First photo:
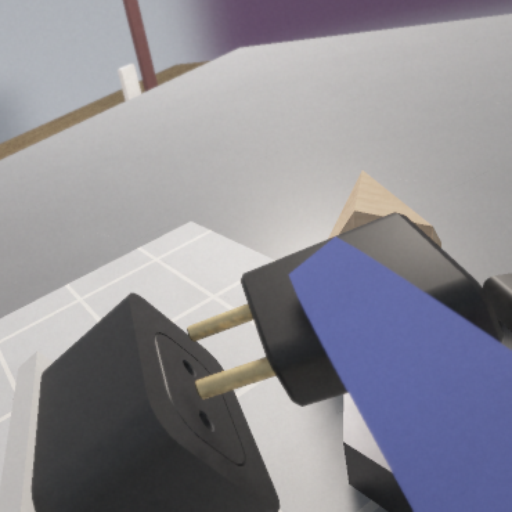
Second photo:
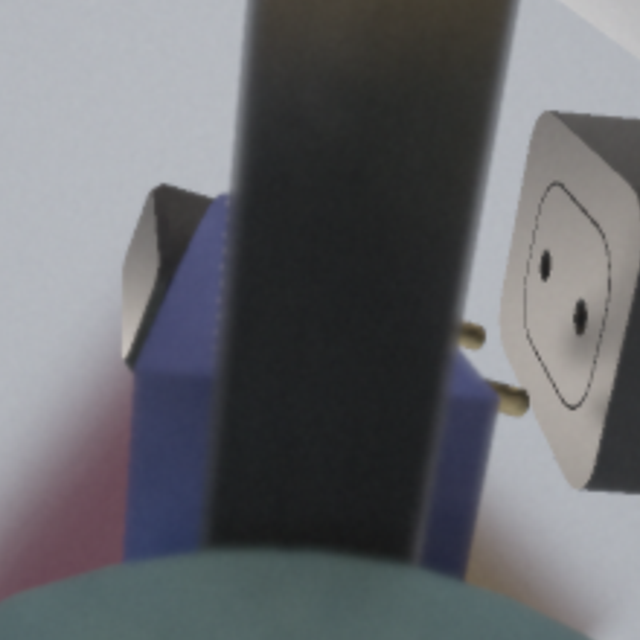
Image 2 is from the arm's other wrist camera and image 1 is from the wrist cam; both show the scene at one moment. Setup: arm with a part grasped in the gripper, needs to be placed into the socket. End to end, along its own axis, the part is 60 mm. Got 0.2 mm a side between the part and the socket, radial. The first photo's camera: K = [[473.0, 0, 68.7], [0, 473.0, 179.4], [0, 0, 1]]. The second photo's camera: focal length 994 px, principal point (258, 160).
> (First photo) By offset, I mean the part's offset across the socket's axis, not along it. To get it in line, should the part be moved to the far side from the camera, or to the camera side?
To the far side from the camera, 11.6 mm.
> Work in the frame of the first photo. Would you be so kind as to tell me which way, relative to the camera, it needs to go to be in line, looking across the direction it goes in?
Away from the camera
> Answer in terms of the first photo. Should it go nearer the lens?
No
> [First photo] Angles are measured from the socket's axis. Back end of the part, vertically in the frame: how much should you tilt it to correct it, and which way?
17°, up
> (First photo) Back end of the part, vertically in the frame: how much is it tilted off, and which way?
17°, down
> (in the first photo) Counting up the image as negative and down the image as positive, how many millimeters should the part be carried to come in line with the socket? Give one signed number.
+6.6 mm
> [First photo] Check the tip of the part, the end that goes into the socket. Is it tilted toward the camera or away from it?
Toward the camera
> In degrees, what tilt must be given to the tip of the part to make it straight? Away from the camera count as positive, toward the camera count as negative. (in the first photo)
+4°
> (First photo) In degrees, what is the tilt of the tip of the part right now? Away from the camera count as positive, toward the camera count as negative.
-4°
